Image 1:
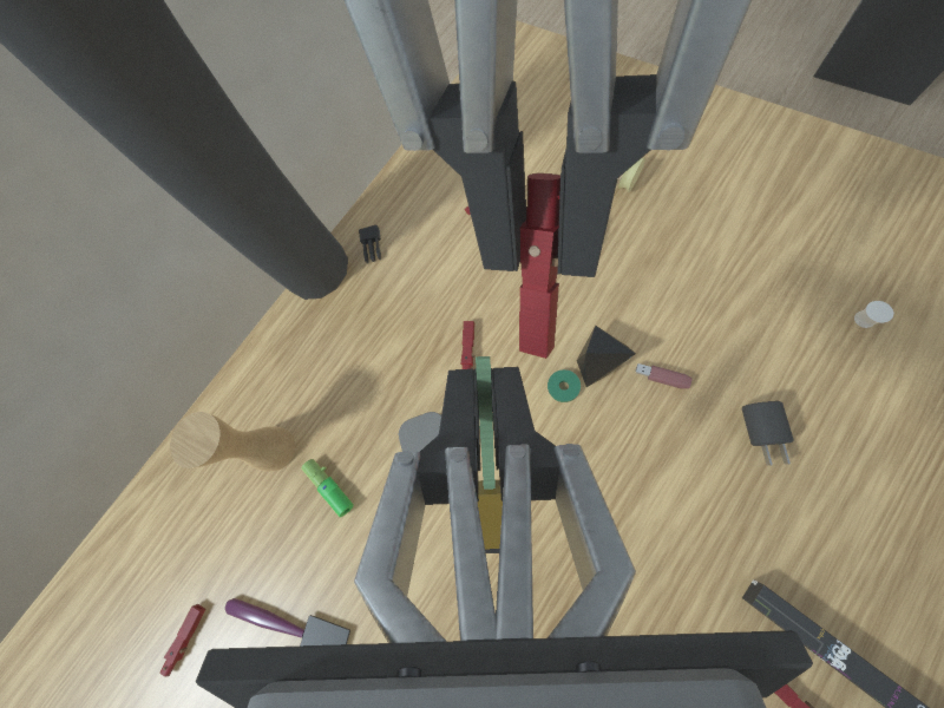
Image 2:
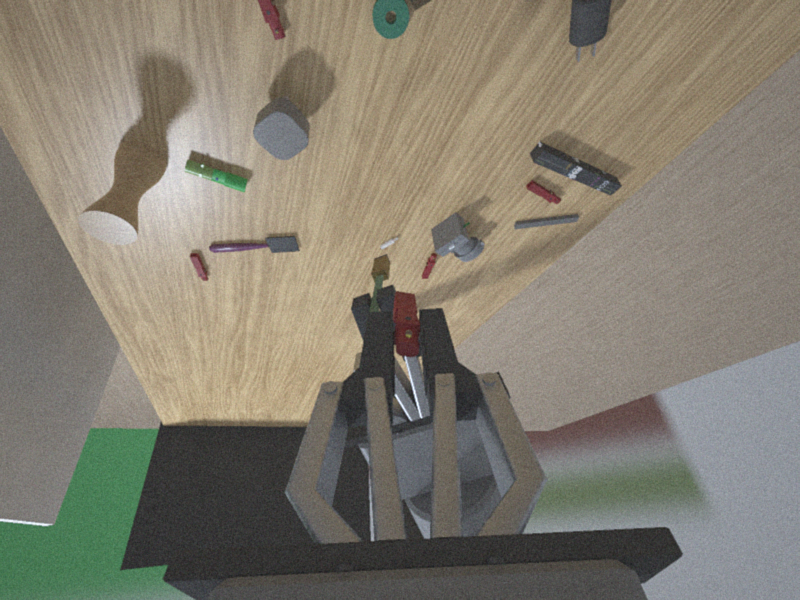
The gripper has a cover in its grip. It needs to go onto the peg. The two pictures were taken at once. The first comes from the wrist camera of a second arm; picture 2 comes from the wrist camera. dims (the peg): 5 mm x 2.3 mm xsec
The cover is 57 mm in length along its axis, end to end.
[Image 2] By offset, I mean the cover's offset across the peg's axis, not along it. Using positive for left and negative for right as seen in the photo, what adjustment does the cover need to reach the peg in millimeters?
+16.0 mm

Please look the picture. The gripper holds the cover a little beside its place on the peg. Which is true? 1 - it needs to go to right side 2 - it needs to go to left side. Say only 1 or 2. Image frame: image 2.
2

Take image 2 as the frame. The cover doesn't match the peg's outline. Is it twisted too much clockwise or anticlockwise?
clockwise

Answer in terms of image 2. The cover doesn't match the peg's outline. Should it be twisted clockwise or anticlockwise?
anticlockwise

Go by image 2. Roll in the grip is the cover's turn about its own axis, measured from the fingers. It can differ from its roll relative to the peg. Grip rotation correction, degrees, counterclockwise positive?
+13°

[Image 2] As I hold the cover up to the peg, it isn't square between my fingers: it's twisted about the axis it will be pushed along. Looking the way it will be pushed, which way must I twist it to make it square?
Counterclockwise

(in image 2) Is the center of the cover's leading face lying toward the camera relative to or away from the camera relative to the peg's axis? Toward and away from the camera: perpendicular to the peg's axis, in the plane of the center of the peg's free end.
Toward
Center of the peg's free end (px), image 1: [482, 357]
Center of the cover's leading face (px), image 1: [536, 349]
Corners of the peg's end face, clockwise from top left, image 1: [476, 356], [488, 356], [489, 358], [476, 359]
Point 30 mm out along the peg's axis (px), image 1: [479, 278]
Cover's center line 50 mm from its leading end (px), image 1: [543, 203]
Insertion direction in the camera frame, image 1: [0.05, 0.80, 0.59]
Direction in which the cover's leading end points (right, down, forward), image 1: [0.05, 0.80, 0.59]
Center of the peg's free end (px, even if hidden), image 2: [373, 314]
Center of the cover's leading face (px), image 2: [404, 298]
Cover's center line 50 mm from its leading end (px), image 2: [406, 341]
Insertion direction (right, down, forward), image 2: [-0.01, -0.35, 0.94]
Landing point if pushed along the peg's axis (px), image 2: [404, 298]
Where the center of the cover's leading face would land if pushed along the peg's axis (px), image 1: [536, 349]
